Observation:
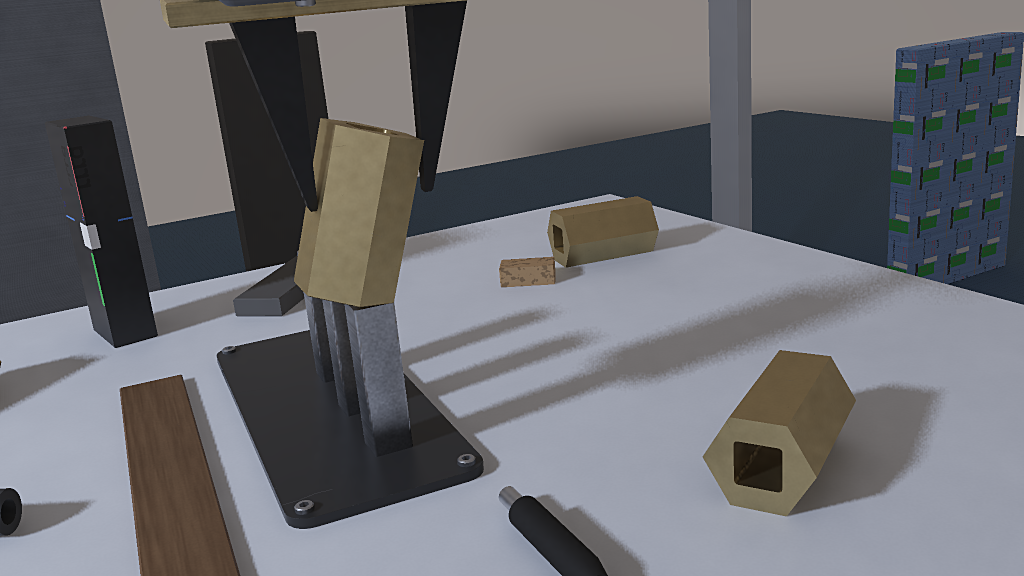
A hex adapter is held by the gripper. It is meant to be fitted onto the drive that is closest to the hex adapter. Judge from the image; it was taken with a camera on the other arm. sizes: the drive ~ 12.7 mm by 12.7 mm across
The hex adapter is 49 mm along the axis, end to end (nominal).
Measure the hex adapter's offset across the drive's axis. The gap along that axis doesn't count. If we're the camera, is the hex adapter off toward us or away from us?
toward us
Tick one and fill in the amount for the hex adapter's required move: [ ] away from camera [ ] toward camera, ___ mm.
Away from camera, 2 mm
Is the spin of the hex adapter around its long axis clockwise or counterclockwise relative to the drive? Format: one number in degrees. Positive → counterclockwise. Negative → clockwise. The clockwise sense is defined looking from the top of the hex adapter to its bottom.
3
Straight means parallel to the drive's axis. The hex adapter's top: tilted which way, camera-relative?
Away from the camera.
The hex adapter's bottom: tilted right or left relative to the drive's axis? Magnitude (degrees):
17° left
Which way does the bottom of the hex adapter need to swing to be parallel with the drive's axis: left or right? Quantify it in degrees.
17° right
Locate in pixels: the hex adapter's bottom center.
(343, 292)
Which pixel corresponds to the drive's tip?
(368, 301)
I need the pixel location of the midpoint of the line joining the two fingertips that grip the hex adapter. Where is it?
(371, 199)
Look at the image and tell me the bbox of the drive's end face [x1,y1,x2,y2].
[343, 291, 395, 311]
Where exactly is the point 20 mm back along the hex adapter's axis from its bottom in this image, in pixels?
(355, 228)
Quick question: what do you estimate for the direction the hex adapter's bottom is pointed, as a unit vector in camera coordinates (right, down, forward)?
[-0.20, 0.96, 0.20]
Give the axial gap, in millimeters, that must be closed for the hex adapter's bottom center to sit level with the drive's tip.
4 mm
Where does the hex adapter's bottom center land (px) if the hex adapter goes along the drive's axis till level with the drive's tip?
(345, 306)
